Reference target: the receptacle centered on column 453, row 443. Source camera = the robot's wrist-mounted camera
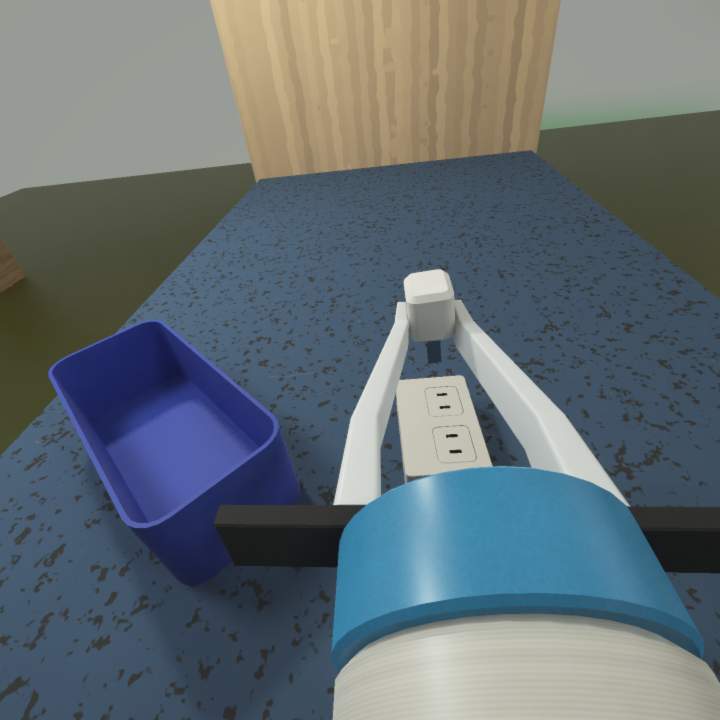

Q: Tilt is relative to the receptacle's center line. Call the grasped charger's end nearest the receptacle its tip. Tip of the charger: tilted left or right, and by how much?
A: Right by 4°
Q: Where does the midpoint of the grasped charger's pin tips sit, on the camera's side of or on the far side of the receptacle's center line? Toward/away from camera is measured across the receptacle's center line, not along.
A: camera's side
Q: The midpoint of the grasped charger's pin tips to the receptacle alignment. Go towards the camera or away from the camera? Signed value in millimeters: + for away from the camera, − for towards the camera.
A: +12.1
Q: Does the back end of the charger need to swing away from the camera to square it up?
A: Yes
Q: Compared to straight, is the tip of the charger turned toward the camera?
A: No
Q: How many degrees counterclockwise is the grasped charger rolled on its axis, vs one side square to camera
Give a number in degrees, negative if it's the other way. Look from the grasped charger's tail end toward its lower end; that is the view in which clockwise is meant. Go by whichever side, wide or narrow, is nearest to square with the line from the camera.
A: +4
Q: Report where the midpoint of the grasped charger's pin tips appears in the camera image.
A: [433, 354]
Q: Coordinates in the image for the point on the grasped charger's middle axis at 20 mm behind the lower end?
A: [430, 321]
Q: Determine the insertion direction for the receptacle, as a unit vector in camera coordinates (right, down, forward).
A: [0.11, 0.77, 0.62]
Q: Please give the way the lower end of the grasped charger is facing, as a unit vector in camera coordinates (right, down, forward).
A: [0.19, 0.74, 0.64]
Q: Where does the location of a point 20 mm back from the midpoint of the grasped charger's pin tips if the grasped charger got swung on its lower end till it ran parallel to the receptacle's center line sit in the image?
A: [433, 320]
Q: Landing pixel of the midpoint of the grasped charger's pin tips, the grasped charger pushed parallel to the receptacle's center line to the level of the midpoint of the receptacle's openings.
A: [431, 456]
